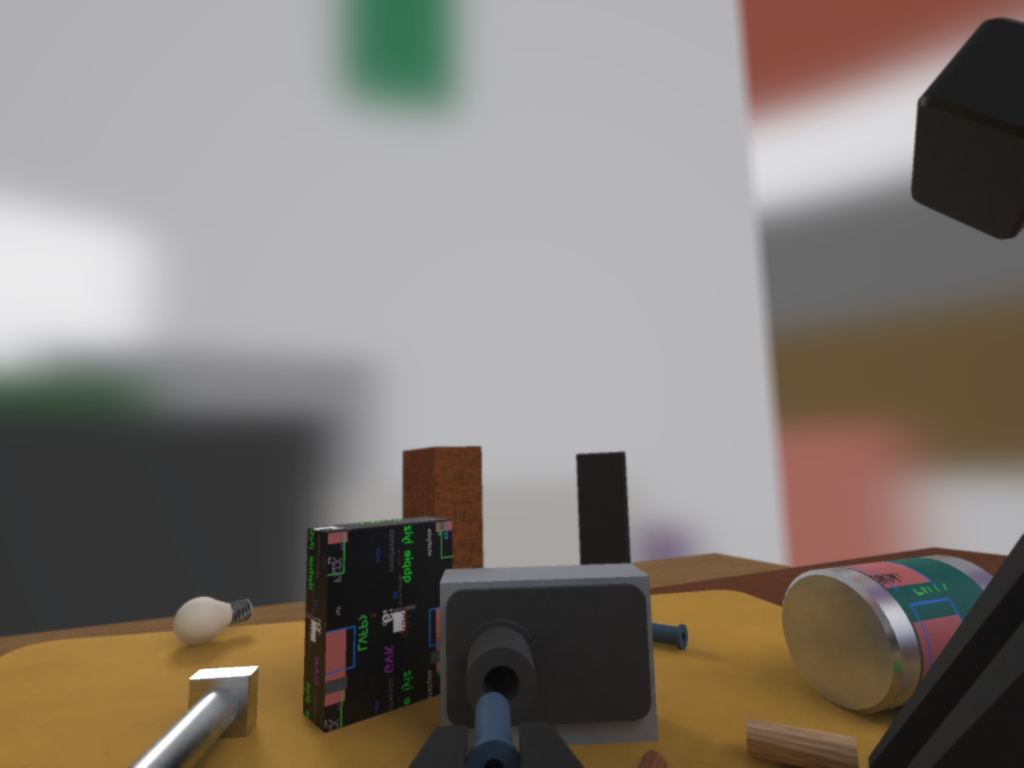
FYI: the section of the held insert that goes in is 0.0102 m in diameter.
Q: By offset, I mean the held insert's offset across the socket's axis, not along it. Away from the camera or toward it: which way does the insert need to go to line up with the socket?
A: toward
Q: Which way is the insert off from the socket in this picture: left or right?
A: left
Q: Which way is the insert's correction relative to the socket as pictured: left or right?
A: Right
